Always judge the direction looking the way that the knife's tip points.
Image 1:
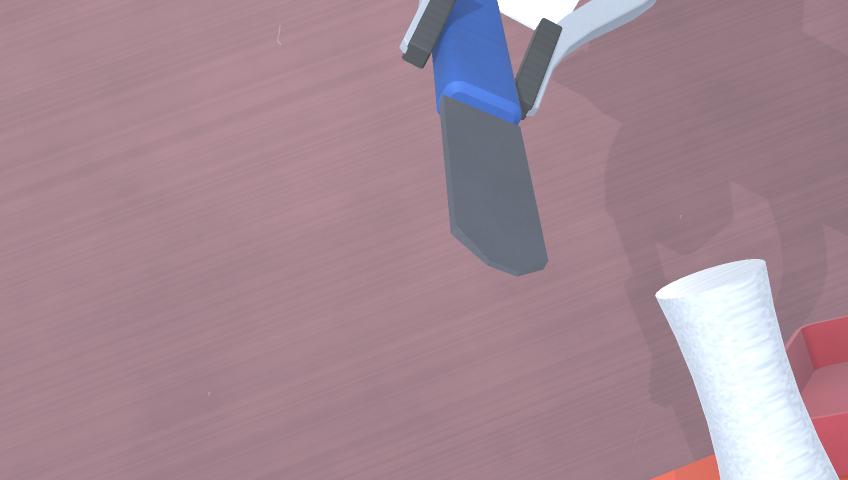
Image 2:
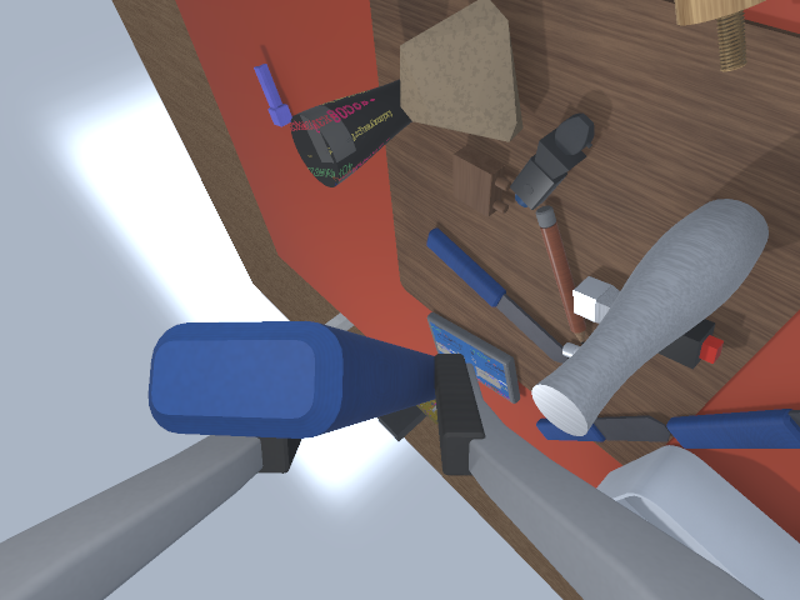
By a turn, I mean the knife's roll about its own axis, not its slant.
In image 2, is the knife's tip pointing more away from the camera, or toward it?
Away
